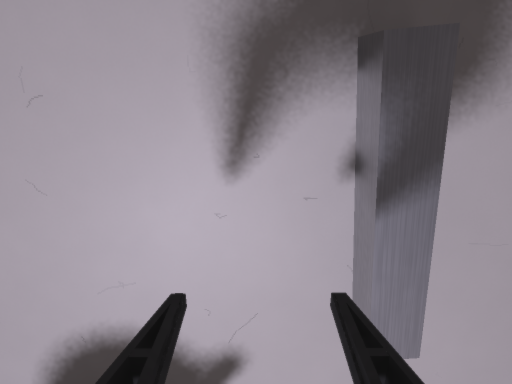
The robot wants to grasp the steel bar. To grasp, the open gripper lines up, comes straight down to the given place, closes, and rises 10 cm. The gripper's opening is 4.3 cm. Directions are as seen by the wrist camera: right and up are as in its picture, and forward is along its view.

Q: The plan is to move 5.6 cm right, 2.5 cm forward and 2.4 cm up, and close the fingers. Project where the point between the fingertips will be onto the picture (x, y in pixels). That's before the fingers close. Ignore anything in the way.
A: (408, 212)

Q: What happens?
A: It's held firmly, and lifts cleanly.
